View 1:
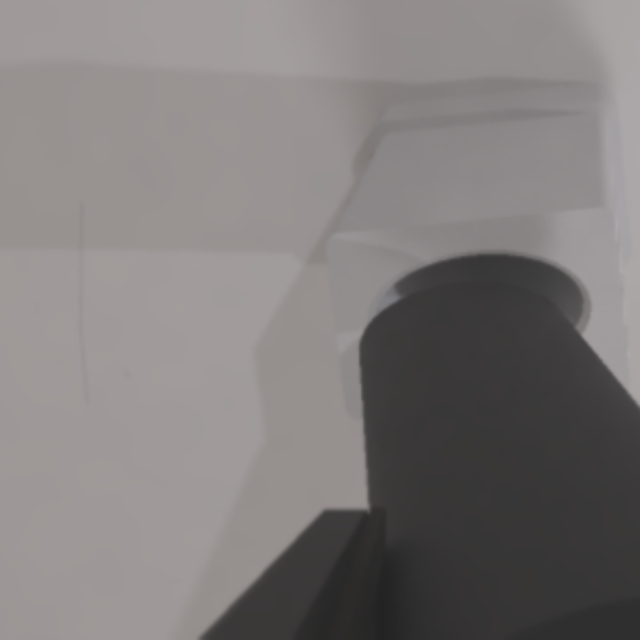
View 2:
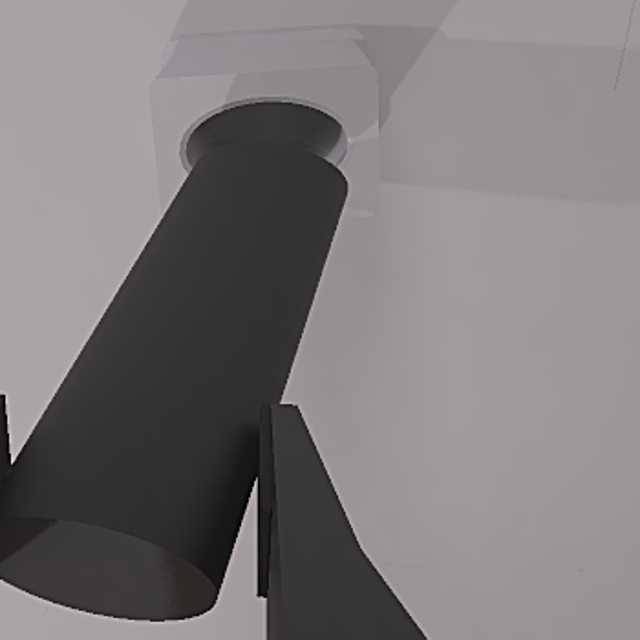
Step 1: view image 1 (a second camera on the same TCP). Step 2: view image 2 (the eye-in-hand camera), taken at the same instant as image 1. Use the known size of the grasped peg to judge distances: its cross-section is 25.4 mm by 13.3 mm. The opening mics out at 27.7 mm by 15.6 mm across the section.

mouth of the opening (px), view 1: (479, 314)
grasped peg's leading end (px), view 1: (465, 339)
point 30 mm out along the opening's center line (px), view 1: (452, 458)
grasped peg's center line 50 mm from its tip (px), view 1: (535, 504)
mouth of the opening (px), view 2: (266, 149)
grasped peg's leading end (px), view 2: (269, 180)
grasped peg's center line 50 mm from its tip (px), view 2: (180, 374)
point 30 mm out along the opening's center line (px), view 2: (266, 194)
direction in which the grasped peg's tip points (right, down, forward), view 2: [0.24, -0.57, 0.79]
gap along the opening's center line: 11.1 mm
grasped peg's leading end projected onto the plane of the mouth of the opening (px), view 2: (269, 164)
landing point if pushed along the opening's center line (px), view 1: (474, 295)

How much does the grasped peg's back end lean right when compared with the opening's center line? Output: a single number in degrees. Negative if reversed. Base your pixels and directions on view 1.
9

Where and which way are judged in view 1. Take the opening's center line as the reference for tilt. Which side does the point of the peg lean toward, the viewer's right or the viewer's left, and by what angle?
The viewer's left, 9°

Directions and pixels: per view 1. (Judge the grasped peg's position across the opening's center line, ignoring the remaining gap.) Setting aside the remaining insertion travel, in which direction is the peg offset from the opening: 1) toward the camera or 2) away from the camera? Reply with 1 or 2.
1

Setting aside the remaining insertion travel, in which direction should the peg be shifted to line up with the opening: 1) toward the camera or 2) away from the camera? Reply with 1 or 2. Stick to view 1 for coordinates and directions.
2

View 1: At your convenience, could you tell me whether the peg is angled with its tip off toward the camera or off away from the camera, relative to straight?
Away

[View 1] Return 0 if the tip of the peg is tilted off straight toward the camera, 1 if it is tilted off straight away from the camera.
1

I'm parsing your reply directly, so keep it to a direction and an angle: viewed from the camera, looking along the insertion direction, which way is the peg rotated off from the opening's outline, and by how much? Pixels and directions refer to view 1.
clockwise 6°

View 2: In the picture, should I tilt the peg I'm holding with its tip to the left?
Yes

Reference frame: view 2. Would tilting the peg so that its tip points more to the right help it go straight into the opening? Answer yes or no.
no
